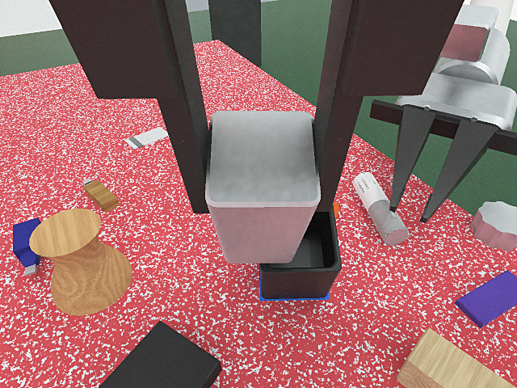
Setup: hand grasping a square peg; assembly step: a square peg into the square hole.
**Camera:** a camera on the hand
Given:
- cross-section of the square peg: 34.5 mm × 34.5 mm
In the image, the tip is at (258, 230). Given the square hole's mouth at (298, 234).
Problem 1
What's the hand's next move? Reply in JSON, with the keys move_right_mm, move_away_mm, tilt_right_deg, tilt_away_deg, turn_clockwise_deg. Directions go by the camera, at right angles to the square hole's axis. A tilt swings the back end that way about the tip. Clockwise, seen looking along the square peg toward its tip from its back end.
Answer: {"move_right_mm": 21.2, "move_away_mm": 3.4, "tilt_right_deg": -3, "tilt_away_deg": 8, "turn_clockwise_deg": 0}
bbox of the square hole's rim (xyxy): [264, 204, 336, 267]
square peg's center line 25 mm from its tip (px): (259, 213)
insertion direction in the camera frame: [0.00, 0.53, 0.85]
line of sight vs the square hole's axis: 25°
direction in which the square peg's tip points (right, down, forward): [-0.04, 0.41, 0.91]
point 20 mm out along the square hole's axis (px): (302, 217)
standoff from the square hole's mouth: 7.8 mm
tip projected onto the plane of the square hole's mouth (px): (259, 236)
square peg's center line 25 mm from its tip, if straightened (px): (257, 206)
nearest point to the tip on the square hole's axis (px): (300, 228)
